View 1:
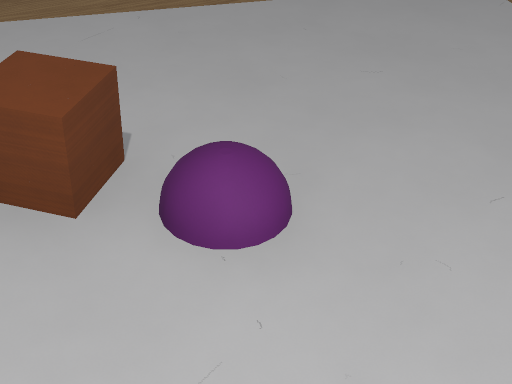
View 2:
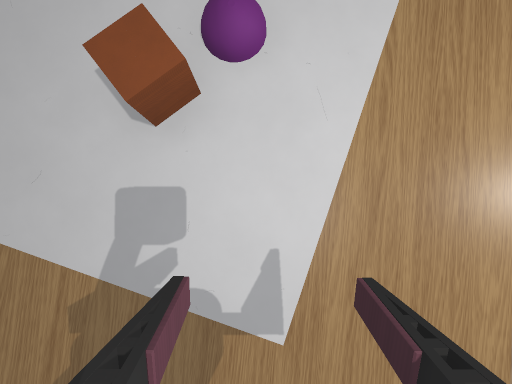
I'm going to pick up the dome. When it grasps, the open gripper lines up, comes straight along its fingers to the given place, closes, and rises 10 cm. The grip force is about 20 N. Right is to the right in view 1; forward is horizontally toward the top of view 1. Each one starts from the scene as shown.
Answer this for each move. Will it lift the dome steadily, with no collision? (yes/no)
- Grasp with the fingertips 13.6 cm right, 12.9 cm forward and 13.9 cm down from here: no
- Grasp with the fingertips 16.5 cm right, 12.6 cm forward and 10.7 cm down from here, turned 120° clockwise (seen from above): no
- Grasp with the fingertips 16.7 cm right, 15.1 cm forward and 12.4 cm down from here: yes
